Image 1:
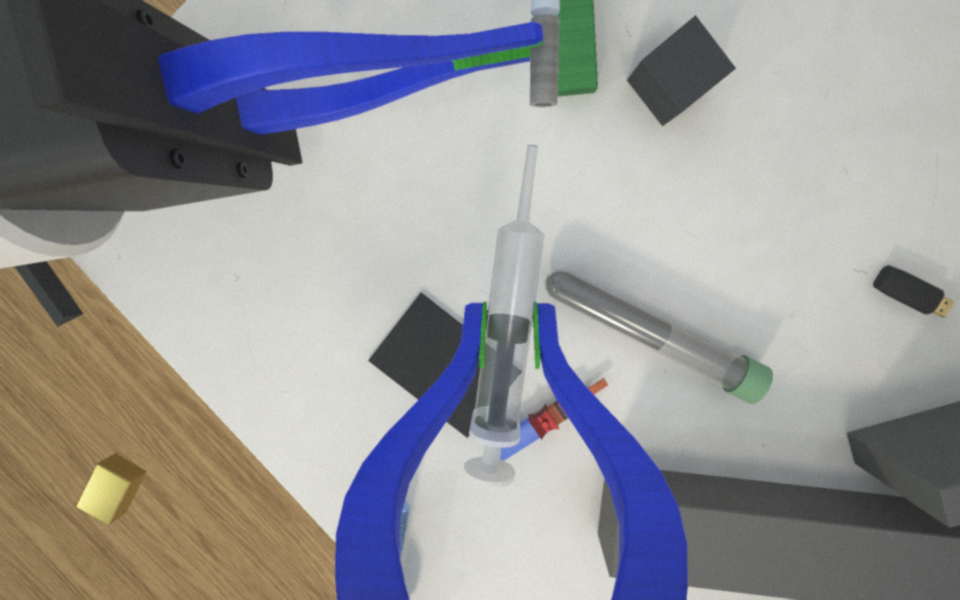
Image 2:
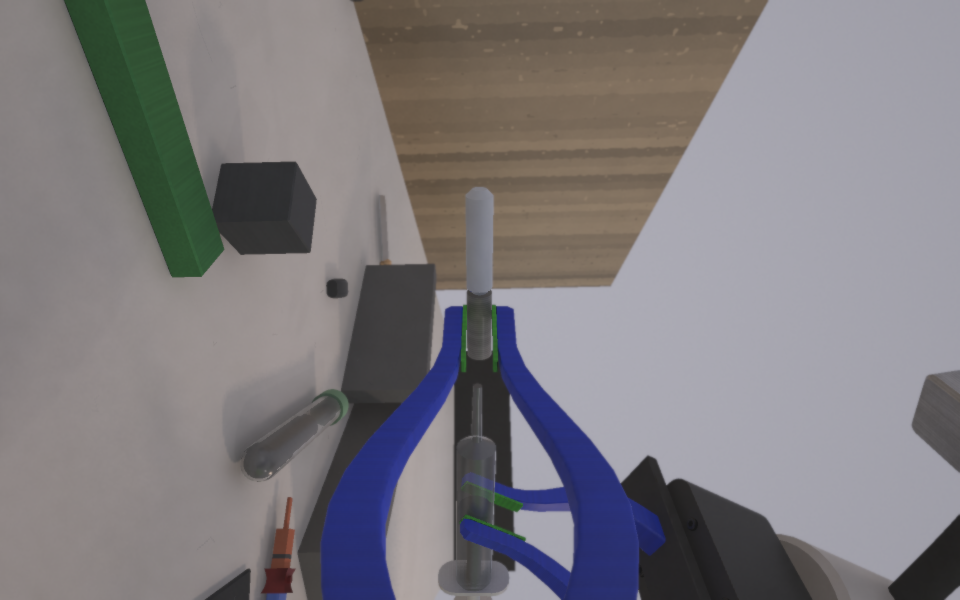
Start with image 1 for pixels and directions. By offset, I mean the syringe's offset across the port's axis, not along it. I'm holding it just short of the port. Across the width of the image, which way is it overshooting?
To the left.
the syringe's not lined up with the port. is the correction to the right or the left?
to the right
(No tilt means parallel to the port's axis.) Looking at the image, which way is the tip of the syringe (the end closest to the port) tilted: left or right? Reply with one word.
right
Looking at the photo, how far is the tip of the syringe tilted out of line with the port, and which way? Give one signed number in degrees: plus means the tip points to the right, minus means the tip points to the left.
7°
